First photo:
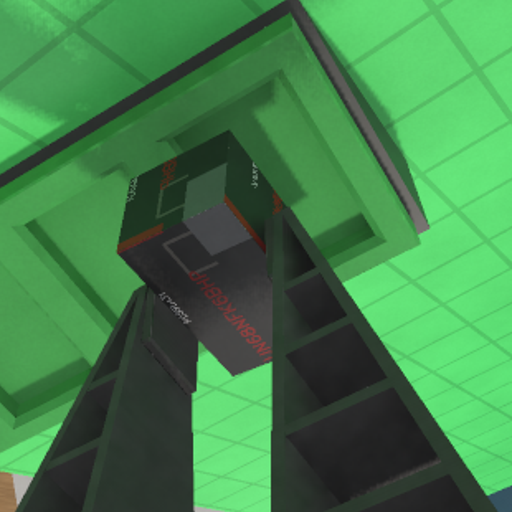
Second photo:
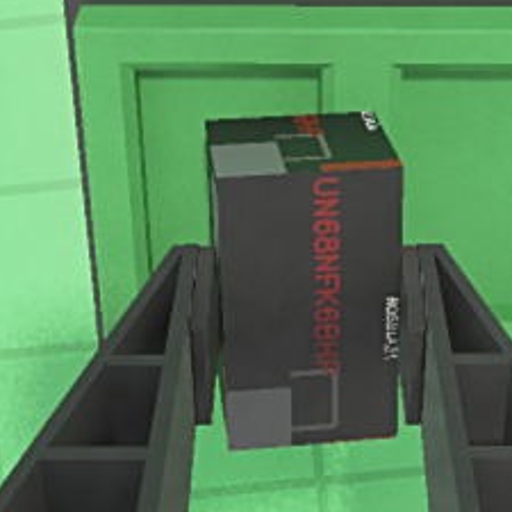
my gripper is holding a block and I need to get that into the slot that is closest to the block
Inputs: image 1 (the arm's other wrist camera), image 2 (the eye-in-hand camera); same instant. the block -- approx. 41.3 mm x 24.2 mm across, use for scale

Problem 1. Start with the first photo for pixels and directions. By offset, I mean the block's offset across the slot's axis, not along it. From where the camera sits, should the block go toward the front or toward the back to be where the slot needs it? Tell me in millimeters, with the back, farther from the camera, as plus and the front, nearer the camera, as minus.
-2.5 mm

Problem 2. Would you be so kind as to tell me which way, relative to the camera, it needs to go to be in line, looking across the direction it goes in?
Toward the camera

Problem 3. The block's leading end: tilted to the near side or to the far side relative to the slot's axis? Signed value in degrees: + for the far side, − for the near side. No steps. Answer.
-10

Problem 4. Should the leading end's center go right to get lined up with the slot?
yes

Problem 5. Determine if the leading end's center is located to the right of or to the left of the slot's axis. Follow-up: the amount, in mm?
left, 9.2 mm

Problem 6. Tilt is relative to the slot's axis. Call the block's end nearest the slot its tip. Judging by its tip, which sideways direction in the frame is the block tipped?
Right

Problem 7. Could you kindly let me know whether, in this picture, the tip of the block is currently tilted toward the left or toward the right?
The tip is tilted toward the right.
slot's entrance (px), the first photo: [274, 193]
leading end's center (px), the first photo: [233, 223]
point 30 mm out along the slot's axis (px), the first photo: [281, 267]
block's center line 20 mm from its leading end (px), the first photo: [229, 288]
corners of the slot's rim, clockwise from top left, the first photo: [166, 144], [277, 79], [376, 239], [272, 292]
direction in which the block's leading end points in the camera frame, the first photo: [0.04, -0.70, 0.71]
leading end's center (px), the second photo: [292, 247]
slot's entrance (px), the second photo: [231, 208]
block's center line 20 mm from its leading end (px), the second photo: [309, 306]
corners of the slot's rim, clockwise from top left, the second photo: [132, 74], [322, 75], [319, 328], [151, 327]
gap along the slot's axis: 7.6 mm
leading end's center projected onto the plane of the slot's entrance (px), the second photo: [292, 221]
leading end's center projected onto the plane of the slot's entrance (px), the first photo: [233, 205]
